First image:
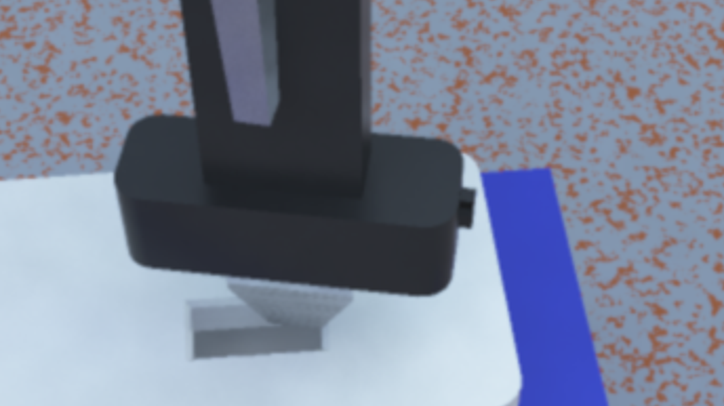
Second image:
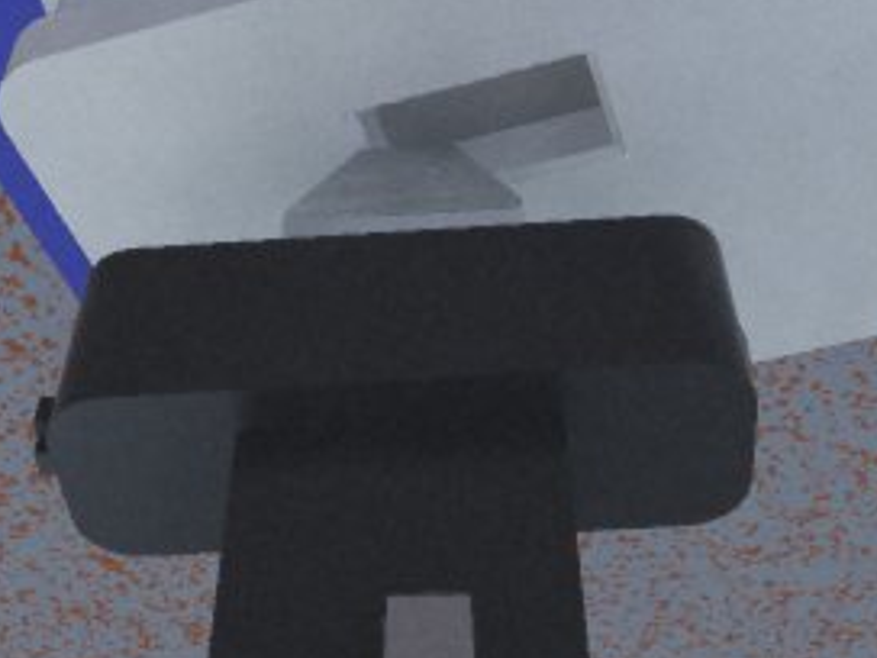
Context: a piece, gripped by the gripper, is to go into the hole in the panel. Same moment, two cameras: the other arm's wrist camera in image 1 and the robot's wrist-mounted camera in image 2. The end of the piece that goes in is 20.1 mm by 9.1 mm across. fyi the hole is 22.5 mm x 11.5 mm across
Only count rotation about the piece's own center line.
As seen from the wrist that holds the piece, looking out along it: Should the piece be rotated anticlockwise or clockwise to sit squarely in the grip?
Clockwise
